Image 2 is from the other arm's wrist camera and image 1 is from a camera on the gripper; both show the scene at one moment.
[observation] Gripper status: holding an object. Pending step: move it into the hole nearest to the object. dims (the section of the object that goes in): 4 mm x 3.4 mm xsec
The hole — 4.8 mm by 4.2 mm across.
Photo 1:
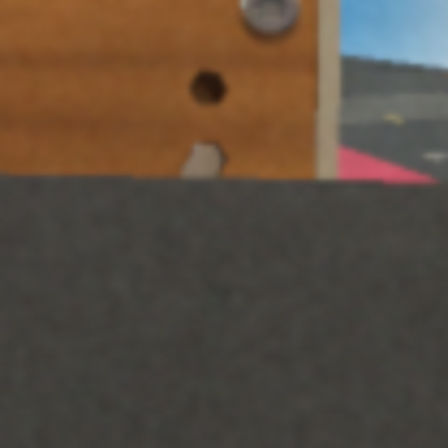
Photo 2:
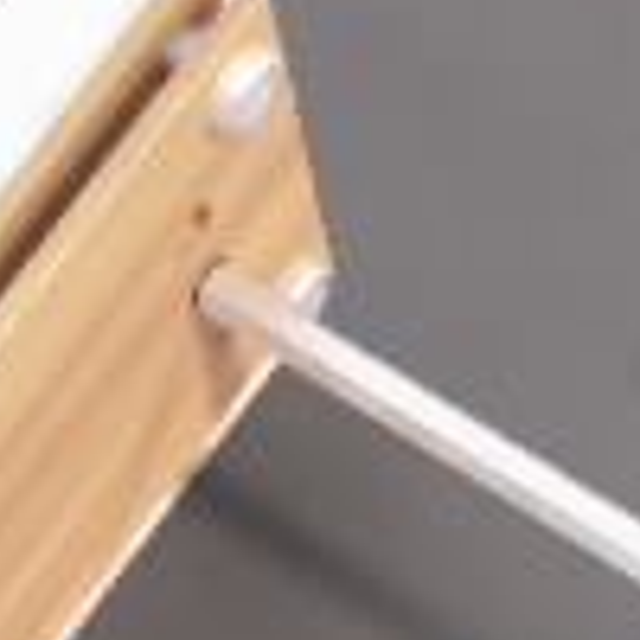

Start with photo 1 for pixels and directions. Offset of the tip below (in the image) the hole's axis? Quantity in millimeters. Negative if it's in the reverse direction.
-0.2
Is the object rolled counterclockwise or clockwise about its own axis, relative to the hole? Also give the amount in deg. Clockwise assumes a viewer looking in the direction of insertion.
Can't tell exactly from this view: somewhere between 15.0° clockwise and 15.0° counterclockwise. I'd look again from closer, or from another side.
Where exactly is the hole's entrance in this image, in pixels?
(207,159)
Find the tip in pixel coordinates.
(205,158)
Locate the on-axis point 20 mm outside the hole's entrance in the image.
(199,190)
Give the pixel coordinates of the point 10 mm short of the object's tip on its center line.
(201,168)
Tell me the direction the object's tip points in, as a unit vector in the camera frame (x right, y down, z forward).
[0.00, -0.14, 0.99]
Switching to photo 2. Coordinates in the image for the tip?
(209,285)
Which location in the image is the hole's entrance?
(208,282)
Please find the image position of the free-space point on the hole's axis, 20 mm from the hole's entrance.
(428,422)
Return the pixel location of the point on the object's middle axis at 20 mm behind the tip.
(427,420)
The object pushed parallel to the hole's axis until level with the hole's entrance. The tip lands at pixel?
(206,283)
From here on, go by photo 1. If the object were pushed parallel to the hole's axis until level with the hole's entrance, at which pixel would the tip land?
(205,158)
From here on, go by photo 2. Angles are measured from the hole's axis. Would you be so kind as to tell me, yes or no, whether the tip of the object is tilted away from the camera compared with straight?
Yes
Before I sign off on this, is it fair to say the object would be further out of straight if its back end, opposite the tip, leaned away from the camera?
No
